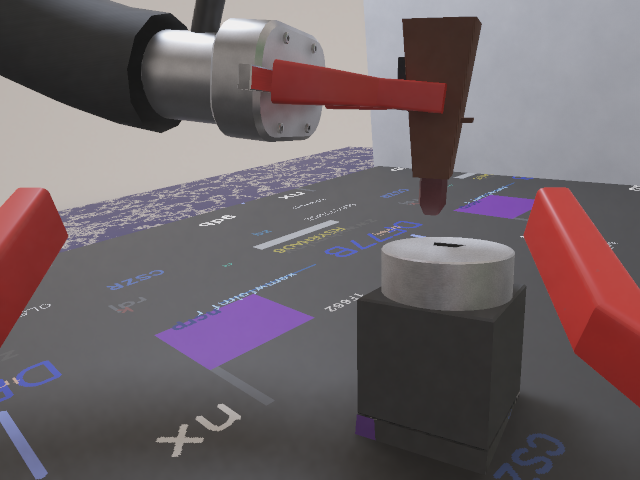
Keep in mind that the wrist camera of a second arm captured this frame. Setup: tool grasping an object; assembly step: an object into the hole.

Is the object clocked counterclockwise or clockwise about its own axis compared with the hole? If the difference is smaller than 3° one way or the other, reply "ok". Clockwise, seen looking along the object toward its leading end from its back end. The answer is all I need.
counterclockwise
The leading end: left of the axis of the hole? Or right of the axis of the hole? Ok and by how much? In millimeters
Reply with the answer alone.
left, 8.5 mm
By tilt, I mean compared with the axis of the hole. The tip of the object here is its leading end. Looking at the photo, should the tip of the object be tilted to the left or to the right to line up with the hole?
To the right.
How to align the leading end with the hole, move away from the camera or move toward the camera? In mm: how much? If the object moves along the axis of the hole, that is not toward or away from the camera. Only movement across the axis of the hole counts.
Unclear from this view: probably between 9.0 mm toward and 2.0 mm away. I'd look again from closer, or from another side.
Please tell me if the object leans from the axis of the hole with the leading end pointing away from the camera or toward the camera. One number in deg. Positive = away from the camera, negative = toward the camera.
5.7
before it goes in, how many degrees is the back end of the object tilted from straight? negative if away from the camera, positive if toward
+5.7°
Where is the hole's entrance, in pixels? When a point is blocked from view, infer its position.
[447, 245]
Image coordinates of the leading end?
[430, 214]
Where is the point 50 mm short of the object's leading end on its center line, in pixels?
[437, 108]
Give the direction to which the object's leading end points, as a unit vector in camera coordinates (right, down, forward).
[-0.01, 0.96, 0.30]
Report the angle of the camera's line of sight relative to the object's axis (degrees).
76.6°
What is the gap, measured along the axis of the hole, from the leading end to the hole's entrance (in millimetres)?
14.4 mm
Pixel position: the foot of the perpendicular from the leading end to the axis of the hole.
[448, 215]
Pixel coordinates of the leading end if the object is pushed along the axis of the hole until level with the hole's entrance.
[429, 243]
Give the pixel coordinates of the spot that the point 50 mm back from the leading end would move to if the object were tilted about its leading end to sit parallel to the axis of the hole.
[432, 108]
